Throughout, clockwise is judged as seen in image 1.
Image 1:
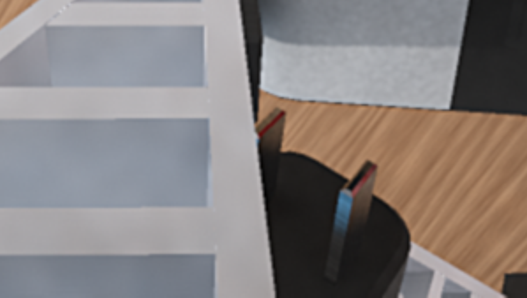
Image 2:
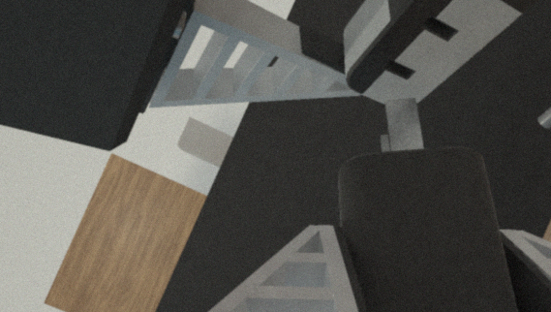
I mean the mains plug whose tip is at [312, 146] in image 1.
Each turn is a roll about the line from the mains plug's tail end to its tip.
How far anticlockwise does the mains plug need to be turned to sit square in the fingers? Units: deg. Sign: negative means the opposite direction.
+10
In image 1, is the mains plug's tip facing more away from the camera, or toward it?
Toward
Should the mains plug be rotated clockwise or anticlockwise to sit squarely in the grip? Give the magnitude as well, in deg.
Anticlockwise, 10 degrees
